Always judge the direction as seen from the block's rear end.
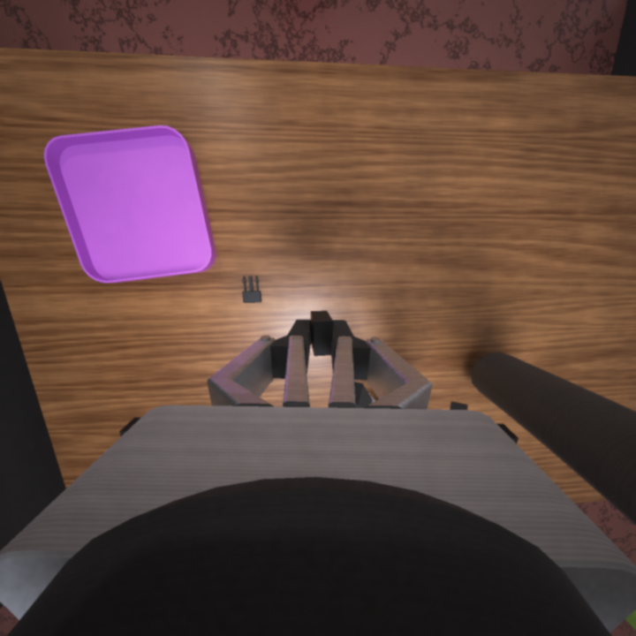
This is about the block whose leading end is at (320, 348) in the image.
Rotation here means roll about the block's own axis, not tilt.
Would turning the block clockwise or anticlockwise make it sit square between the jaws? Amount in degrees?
9 degrees clockwise

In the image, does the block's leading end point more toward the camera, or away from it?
Away
